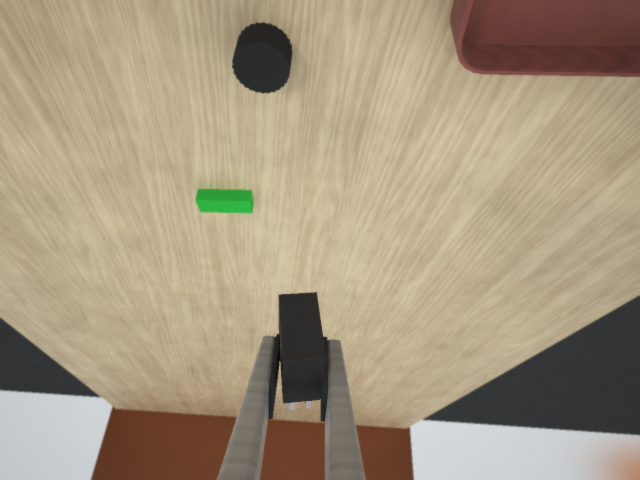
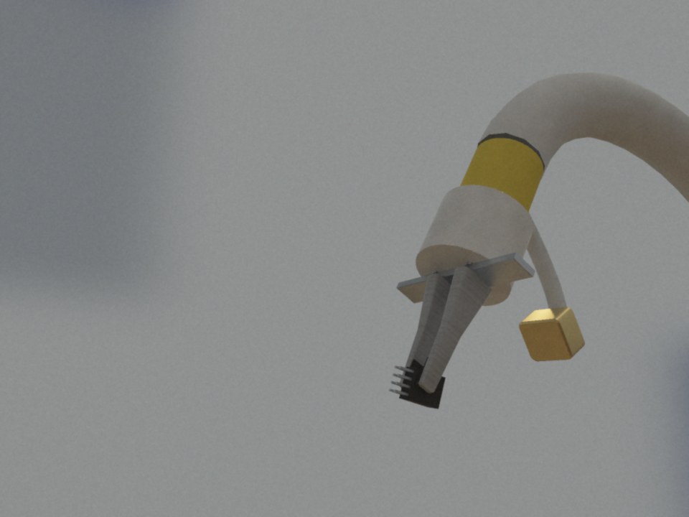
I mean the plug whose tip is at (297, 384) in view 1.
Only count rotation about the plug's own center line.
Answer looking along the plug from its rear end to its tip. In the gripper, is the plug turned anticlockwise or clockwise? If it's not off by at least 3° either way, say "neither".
Anticlockwise
